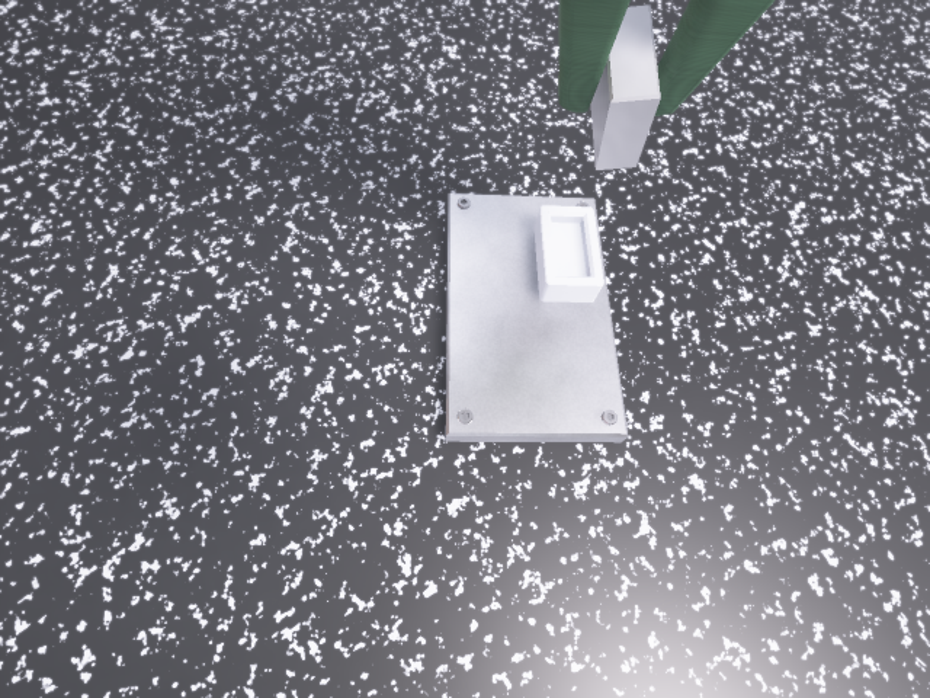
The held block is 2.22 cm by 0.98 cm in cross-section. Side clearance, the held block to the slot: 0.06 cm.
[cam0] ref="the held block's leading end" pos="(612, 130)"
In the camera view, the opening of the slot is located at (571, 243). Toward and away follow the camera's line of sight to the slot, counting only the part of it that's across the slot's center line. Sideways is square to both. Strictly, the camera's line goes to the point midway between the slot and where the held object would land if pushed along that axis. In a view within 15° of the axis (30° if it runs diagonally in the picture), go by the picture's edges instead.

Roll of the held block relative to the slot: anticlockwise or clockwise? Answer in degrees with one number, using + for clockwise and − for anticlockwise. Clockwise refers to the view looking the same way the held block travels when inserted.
0
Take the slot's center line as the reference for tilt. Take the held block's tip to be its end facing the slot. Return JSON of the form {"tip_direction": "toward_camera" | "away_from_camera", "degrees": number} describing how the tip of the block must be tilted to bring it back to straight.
{"tip_direction": "toward_camera", "degrees": 16}
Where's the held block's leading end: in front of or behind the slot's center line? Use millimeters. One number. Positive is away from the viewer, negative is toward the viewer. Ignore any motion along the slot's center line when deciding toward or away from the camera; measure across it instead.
4.8
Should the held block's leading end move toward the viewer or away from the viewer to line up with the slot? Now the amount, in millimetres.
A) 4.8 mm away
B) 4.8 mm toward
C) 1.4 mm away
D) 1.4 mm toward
B
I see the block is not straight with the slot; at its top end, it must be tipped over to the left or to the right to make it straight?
It must be tipped to the right.
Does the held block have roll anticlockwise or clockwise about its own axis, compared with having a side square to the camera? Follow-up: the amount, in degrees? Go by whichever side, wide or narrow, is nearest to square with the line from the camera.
Anticlockwise, 16°
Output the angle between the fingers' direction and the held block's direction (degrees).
13°
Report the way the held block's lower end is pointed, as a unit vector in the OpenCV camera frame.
[0.12, 0.22, 0.97]
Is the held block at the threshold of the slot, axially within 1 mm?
No
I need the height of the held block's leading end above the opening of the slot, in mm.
42.9 mm
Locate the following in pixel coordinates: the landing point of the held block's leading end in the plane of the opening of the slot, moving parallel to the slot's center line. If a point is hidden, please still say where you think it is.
(571, 231)
